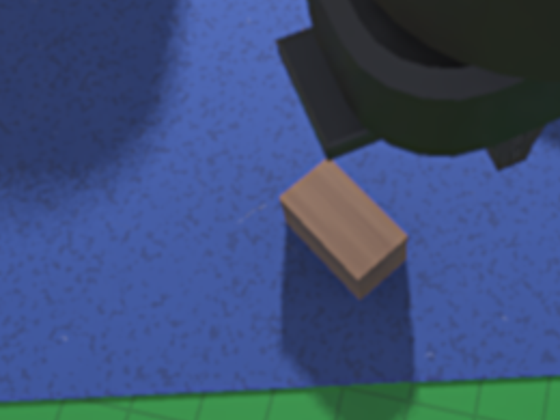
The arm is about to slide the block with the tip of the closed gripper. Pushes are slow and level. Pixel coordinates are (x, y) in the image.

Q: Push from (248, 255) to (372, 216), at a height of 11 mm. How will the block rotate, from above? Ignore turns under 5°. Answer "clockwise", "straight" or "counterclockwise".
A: clockwise
